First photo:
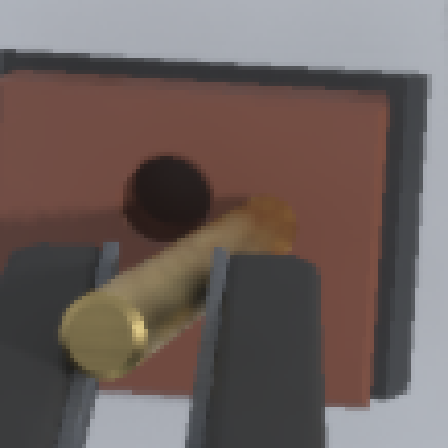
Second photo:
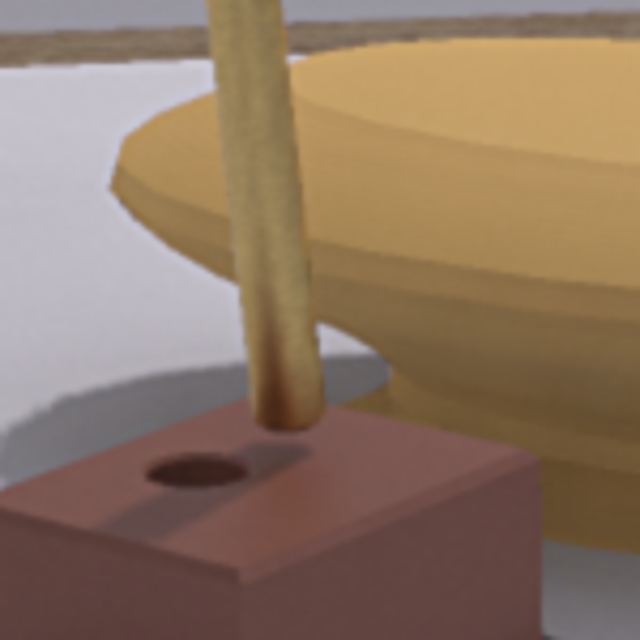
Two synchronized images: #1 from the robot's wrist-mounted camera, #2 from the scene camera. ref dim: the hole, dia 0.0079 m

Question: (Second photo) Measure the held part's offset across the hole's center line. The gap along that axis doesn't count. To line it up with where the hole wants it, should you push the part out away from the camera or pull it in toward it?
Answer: Pull in
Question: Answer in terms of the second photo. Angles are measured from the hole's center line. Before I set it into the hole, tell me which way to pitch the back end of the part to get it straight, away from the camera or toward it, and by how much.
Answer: Away from the camera by 6°
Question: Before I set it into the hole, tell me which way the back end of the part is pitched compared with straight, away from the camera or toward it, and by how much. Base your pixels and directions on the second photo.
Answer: Toward the camera by 6°
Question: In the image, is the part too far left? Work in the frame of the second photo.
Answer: No
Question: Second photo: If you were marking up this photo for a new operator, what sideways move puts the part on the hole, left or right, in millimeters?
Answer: Left, 7.2 mm
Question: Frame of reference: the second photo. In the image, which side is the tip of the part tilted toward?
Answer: Right
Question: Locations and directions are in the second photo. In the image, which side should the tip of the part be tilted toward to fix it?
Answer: Left
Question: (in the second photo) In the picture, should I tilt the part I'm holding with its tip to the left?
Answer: Yes
